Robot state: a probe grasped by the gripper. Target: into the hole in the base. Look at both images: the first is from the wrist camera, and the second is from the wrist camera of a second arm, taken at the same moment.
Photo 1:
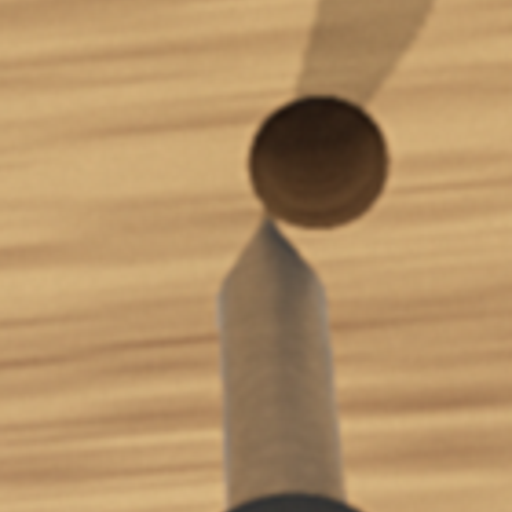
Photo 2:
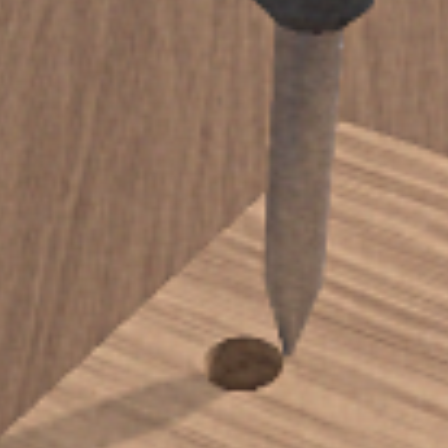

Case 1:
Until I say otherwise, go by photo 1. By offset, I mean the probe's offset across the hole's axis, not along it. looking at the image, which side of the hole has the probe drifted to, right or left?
left

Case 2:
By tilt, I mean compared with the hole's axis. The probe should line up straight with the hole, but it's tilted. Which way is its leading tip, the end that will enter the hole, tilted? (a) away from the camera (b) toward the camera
b

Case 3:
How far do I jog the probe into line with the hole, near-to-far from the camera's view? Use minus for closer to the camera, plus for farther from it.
-3 mm

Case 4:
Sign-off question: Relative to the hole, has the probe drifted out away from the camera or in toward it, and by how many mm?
Out away from the camera, 3 mm

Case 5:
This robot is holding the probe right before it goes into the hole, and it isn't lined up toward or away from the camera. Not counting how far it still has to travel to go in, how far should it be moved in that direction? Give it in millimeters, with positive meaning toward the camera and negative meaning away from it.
+3 mm
